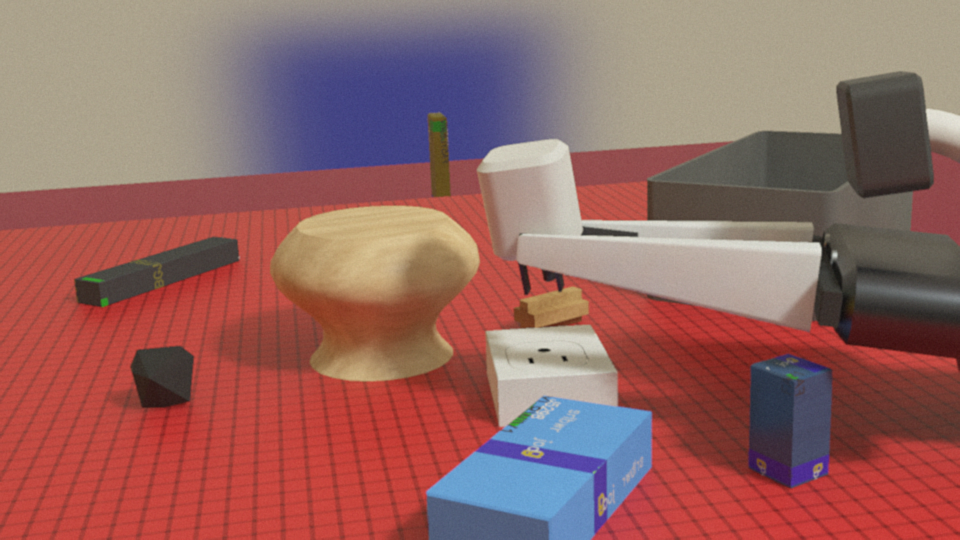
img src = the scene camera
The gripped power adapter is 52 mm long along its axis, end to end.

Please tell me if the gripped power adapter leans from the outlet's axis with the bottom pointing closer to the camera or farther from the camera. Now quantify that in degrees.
4° farther
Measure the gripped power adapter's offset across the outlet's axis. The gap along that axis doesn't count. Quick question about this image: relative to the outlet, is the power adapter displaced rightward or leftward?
It's displaced rightward.
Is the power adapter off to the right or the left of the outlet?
It's off to the right.
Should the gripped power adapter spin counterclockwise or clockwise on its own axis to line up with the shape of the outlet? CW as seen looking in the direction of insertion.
Counterclockwise
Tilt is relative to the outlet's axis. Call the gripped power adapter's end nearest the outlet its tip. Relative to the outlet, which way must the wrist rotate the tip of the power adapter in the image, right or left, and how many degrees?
Left, 9 degrees
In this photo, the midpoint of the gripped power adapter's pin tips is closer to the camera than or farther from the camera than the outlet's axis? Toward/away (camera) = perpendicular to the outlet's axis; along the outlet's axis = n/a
Closer
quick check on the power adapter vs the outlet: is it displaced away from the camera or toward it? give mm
toward the camera, 3.1 mm
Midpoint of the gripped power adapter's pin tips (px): (547, 285)
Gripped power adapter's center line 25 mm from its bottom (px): (535, 222)
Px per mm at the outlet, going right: 2.6
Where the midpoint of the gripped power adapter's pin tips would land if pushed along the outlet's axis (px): (549, 357)
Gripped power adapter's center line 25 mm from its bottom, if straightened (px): (545, 220)
